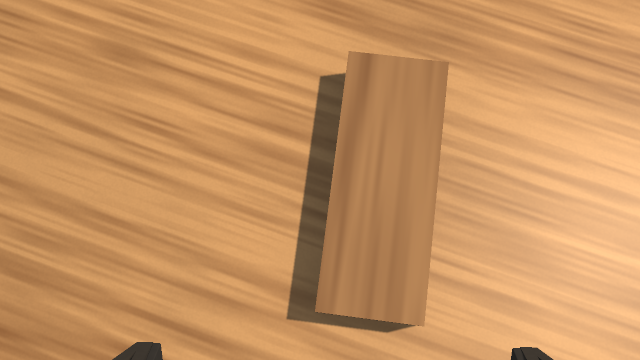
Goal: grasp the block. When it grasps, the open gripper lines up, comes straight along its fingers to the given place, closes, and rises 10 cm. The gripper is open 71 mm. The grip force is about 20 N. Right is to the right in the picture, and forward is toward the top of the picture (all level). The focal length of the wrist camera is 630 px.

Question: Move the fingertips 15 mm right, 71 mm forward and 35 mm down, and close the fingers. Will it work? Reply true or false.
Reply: false
